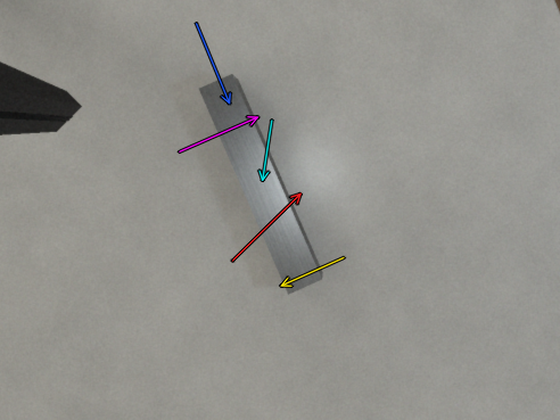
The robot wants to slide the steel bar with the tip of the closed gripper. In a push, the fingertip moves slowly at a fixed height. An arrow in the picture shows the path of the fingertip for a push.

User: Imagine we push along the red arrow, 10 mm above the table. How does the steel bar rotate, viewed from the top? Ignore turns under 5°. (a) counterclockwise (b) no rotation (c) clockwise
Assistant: a
